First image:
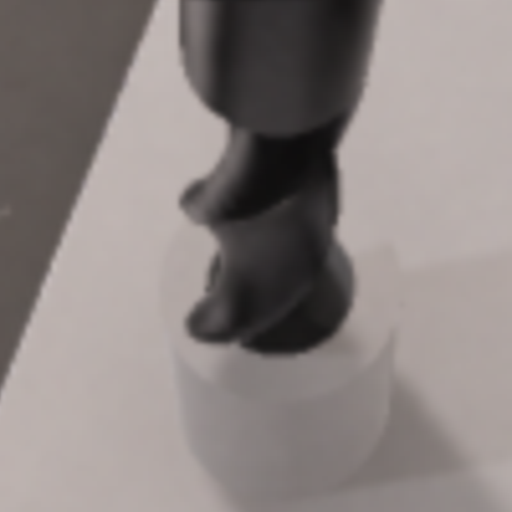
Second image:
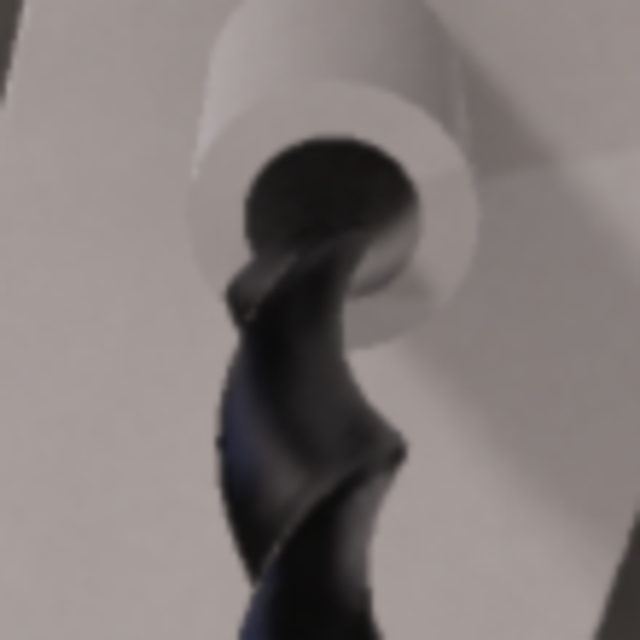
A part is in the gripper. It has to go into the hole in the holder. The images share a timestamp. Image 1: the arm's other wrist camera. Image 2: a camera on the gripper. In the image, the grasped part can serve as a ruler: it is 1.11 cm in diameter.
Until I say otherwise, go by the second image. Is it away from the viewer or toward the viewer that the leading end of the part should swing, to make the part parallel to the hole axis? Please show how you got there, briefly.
Leading end at (298, 268)
30 mm back along its center line: (317, 516)
If it were straight, that would be at (287, 484)
The difference has a component of 31.7 px away from the viewer
At about 16.17 px/mm, that's 31.7 / 16.17 = 2.0 mm
Its rear end leans asin(2.0 / 30) = 4° that way, so its leading end points toward the viewer
Answer: Away
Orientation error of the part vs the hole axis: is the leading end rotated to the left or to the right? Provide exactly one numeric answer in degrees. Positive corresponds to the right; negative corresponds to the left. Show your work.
Leading end at (298, 268)
30 mm back along its center line: (317, 516)
If it were straight, that would be at (287, 484)
The difference has a component of 31.0 px to the right
At about 18.28 px/mm, that's 31.0 / 18.28 = 1.7 mm
Its rear end leans asin(1.7 / 30) = 3° that way, so its leading end points to the left
Answer: -3
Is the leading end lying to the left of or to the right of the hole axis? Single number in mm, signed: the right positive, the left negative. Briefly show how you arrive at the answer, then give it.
Leading end at (298, 268), hole at (333, 220)
Gap along the axis ≈ 2.6 mm
Pushed straight in, it lands at (298, 253)
Its miss has a component of 33.1 px to the left
Scale that way ≈ 15.05 px/mm
Offset = 33.1 / 15.05 = 2.2 mm
Answer: -2.2
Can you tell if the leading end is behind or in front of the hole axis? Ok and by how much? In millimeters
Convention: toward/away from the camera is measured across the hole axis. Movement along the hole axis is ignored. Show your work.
The second image: leading end at (298, 268), hole at (333, 220)
The first image: leading end at (249, 301), hole at (281, 285)
Let g be the gap along the axis, d the offset away from the second image's camera, and s the offset to the right in the second image
s ≈ -2.2 mm
In the second image it looks 3.2 mm out along the axis: 0.37 g + 0.93 d + 0.02 s = 3.2
In the first image it looks -1.1 mm out along the axis: 0.36 g - 0.93 d - 0.1 s = -1.1
Solving: g = 2.6 mm, d = 2.4 mm
Answer: 2.4 mm behind
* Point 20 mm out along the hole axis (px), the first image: (279, 183)
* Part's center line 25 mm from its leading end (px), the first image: (261, 193)
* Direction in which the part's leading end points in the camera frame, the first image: [-0.14, 0.44, 0.89]
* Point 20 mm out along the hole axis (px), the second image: (331, 347)
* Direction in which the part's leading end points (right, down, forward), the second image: [-0.05, -0.44, 0.90]
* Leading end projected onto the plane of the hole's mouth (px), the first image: (250, 312)
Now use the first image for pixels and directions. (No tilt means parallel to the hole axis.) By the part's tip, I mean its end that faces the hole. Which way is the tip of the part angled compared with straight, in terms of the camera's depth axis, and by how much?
Away from the camera, 4°
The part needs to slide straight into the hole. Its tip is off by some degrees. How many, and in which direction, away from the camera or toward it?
4 degrees, away from the camera.
